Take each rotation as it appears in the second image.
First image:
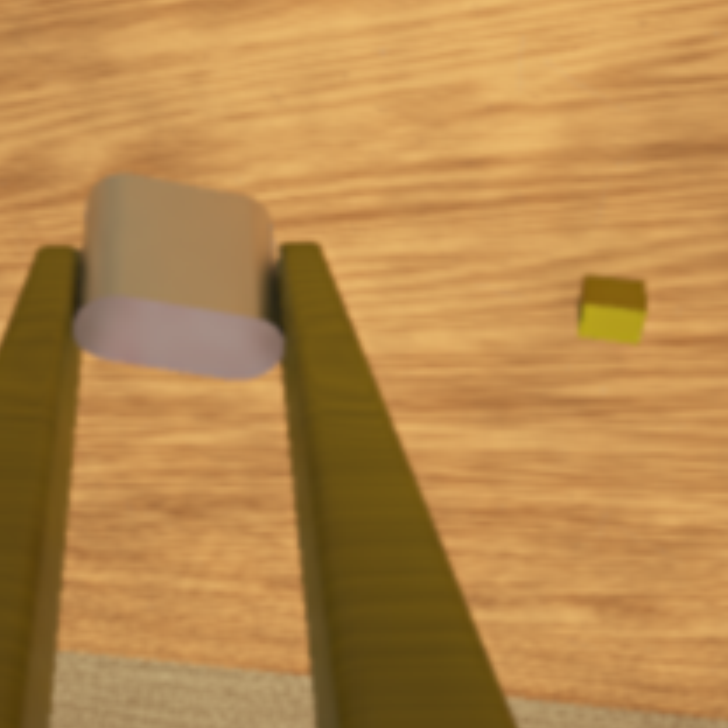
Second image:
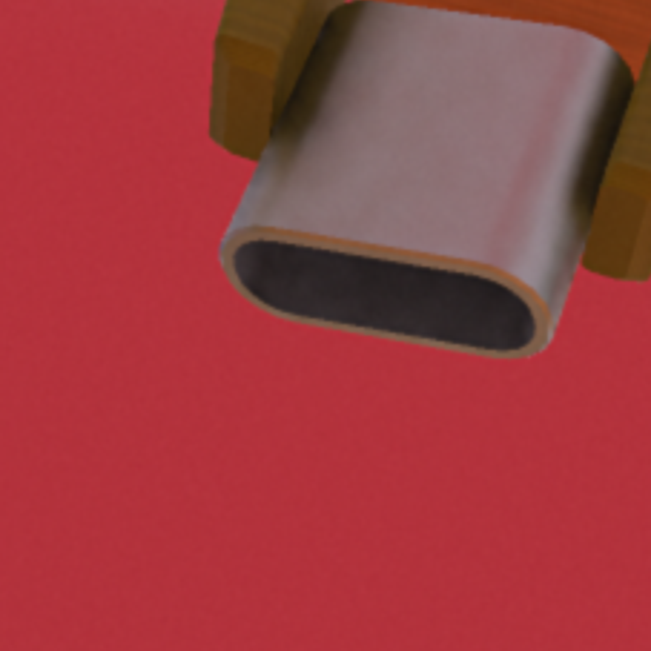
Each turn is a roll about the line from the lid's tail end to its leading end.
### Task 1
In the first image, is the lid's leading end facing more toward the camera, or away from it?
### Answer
away
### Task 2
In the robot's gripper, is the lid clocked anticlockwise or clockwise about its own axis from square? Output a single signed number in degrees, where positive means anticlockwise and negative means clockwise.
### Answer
+15
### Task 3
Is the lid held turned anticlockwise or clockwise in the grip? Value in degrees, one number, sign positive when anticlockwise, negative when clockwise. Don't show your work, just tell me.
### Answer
+15
